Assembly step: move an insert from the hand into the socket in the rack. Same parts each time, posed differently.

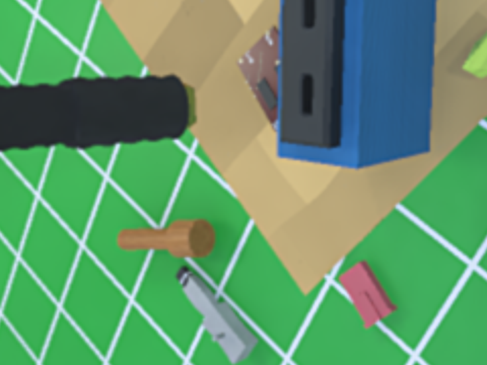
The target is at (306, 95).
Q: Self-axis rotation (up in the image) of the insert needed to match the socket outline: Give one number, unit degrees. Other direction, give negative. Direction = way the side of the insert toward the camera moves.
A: -5

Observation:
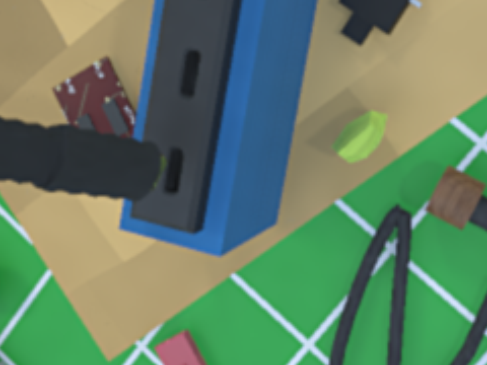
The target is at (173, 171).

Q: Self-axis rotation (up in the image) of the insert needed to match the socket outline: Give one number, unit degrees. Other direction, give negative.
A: 15

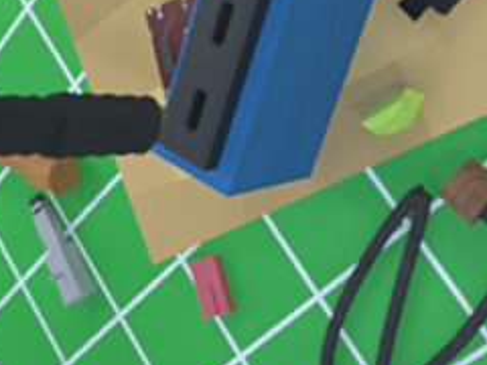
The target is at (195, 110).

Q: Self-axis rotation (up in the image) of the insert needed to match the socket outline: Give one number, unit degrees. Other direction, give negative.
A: 3

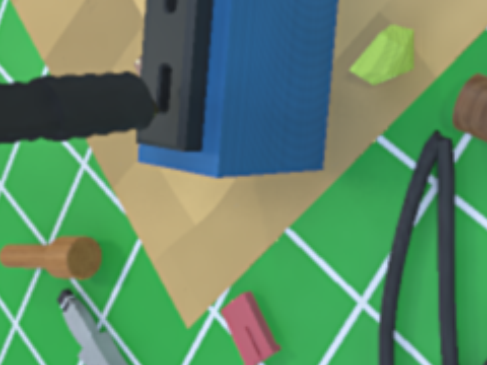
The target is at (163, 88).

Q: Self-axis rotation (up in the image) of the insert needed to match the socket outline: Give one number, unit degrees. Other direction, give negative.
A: -36

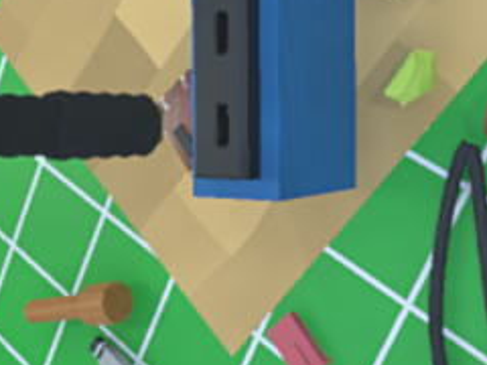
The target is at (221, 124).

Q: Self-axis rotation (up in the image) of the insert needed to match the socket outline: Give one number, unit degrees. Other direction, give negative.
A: 0

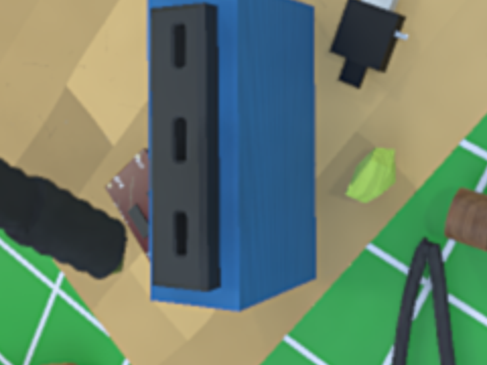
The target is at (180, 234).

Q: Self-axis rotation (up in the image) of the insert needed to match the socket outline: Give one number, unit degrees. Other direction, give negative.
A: -10

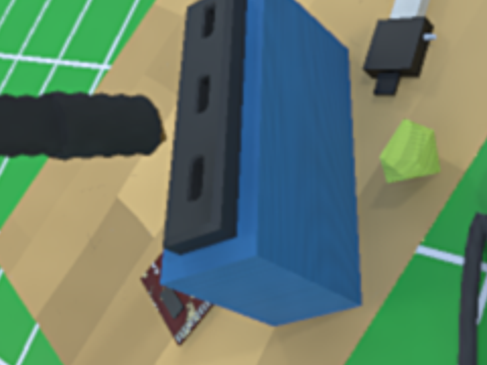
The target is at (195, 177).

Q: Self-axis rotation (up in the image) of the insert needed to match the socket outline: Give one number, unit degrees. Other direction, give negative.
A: -2
